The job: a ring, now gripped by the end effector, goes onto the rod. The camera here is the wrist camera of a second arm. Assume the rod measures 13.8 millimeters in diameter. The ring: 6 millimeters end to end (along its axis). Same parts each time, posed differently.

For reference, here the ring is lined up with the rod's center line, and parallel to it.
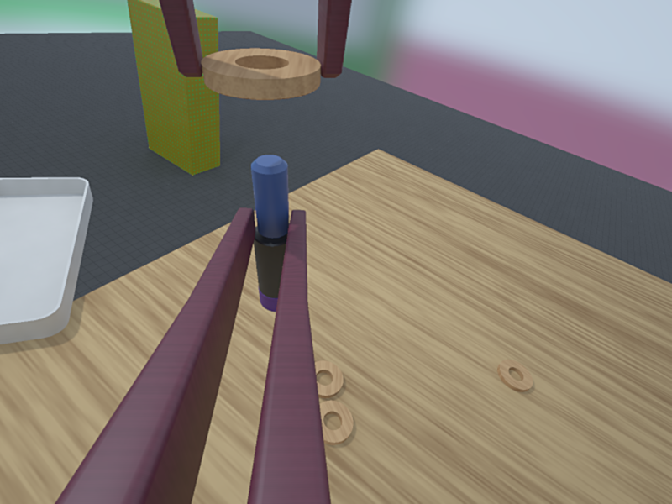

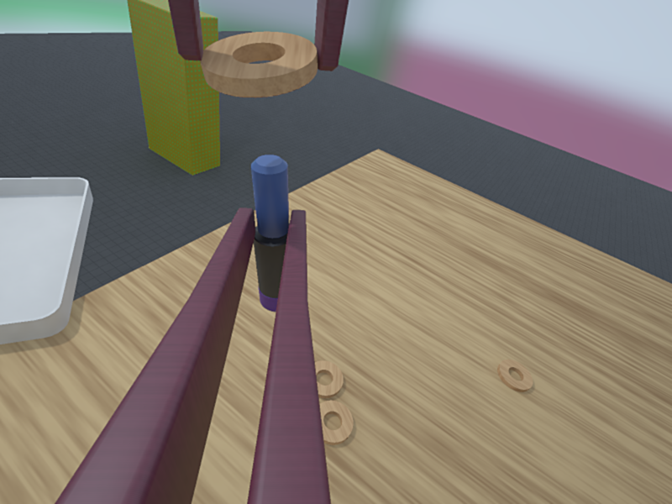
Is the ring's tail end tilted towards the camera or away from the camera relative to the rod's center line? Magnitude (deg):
Towards, 8°

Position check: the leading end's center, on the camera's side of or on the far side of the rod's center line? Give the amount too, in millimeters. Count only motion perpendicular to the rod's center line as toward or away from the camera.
Far side, 4.3 mm

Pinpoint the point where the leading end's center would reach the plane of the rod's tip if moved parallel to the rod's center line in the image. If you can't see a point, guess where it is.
(267, 155)

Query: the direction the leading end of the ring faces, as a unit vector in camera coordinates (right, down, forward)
[0.01, 0.64, 0.76]

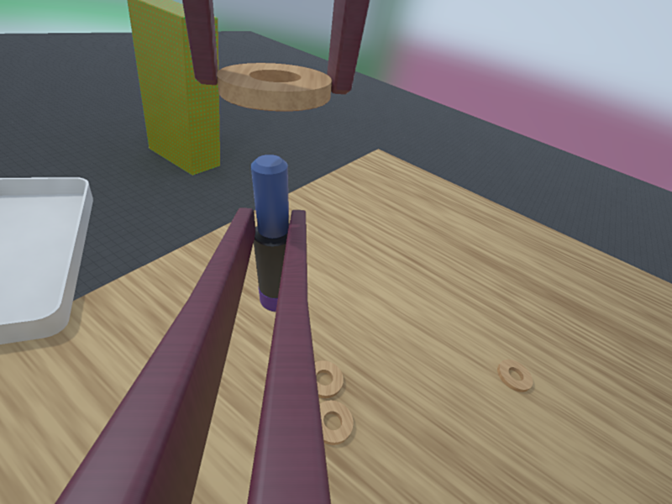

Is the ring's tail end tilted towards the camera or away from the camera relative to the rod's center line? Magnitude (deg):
Away, 2°

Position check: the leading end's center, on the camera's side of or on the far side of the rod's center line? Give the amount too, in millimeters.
Far side, 0.7 mm

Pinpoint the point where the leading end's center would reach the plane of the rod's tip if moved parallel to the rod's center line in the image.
(279, 159)

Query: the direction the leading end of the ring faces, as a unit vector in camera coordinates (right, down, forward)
[-0.08, 0.78, 0.62]

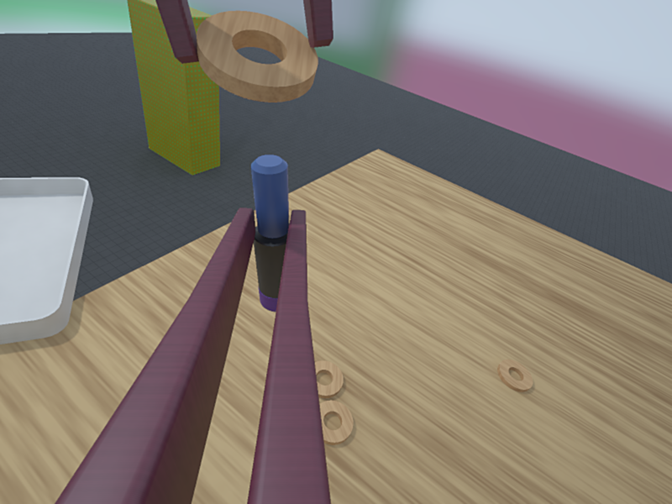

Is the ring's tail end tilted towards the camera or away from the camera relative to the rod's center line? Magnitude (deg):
Towards, 21°

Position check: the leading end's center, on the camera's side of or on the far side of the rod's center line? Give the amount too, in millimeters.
Far side, 2.8 mm

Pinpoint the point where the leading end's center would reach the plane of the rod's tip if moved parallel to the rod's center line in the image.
(265, 157)

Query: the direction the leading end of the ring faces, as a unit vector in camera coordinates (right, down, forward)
[-0.27, 0.48, 0.83]

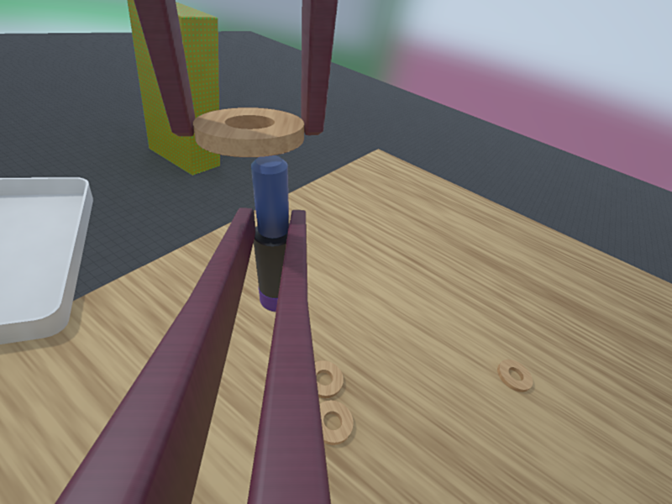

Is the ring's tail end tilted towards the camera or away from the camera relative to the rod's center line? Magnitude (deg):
Away, 5°

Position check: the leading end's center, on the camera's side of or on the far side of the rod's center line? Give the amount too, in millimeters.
Camera's side, 2.2 mm

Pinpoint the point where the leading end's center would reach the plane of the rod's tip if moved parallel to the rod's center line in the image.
(253, 163)

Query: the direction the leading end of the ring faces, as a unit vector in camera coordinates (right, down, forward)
[-0.06, 0.81, 0.58]

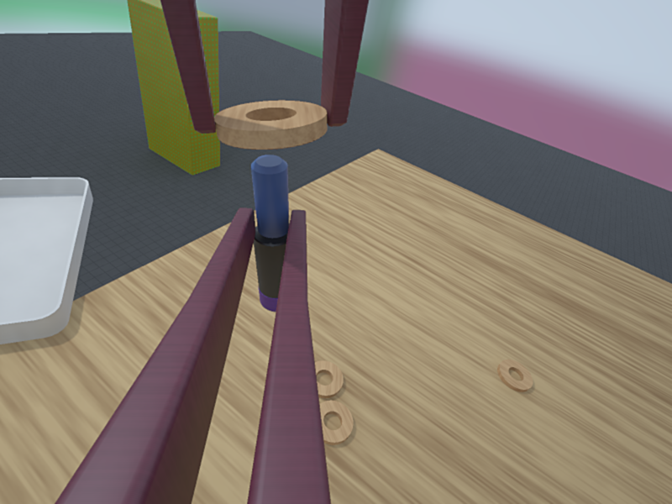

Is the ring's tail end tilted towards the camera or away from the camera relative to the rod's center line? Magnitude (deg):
Away, 6°

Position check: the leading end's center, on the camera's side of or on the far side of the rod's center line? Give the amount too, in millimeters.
Camera's side, 5.8 mm

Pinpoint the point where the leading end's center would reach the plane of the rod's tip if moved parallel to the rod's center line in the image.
(275, 167)

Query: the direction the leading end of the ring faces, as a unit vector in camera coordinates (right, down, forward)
[0.02, 0.81, 0.58]

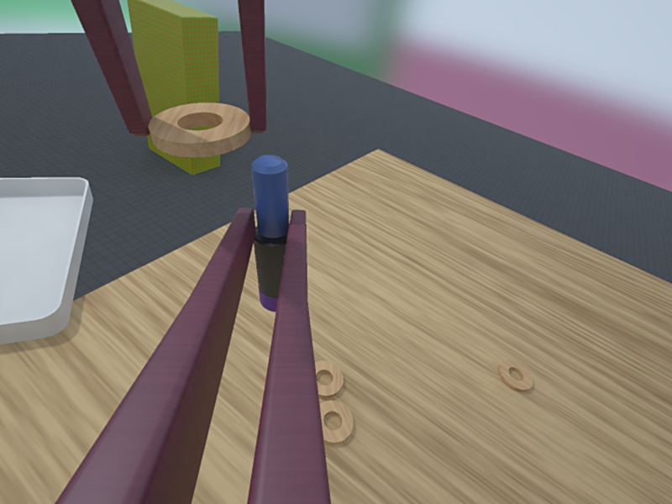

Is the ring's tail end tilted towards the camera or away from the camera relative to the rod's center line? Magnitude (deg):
Towards, 2°

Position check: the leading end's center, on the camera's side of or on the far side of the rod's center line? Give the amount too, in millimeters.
Far side, 18.6 mm

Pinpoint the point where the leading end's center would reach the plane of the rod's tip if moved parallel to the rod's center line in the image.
(205, 143)

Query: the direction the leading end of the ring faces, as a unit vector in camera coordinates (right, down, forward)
[-0.05, 0.73, 0.68]

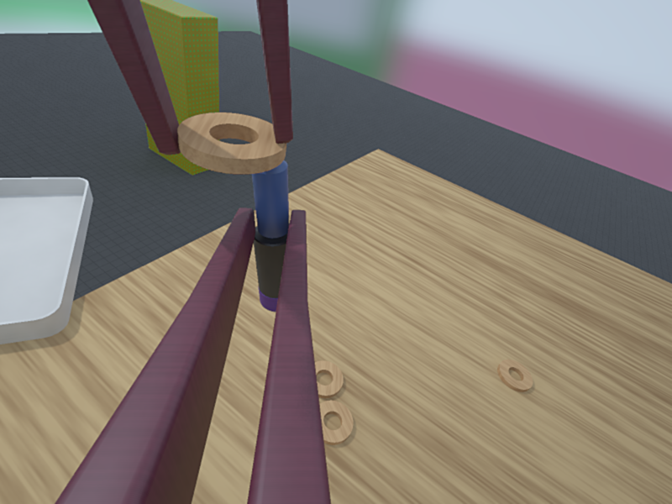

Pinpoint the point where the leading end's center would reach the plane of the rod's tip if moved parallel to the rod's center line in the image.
(236, 161)

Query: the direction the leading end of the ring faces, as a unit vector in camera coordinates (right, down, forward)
[-0.19, 0.75, 0.64]
